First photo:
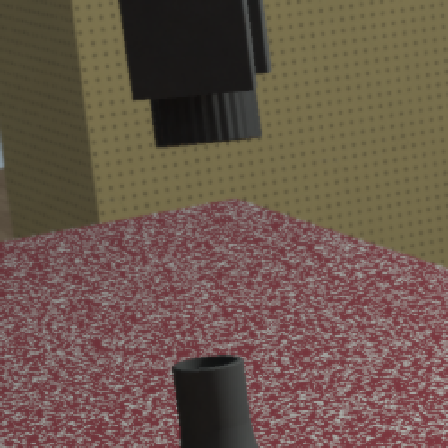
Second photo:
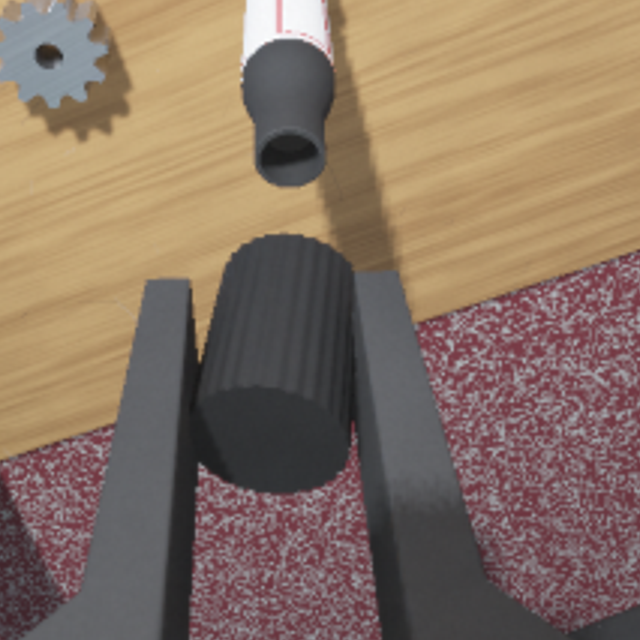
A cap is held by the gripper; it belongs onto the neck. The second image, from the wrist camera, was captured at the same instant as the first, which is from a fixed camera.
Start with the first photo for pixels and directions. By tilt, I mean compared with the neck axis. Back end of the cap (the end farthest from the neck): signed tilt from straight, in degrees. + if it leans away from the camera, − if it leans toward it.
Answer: 6.9°
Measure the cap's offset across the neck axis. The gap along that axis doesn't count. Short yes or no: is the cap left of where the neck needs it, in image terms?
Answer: No
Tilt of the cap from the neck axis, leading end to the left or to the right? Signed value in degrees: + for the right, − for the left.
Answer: 0.1
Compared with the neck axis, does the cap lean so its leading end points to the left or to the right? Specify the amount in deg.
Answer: 0.1 degrees right
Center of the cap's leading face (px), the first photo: (208, 142)
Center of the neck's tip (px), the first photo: (207, 362)
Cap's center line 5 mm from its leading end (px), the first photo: (205, 117)
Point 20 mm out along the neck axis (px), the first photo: (194, 265)
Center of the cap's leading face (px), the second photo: (290, 286)
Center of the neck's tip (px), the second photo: (289, 159)
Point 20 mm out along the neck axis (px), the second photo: (291, 220)
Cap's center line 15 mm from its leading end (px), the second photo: (279, 360)
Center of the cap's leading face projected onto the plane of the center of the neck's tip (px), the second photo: (287, 134)
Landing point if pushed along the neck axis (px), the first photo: (236, 359)
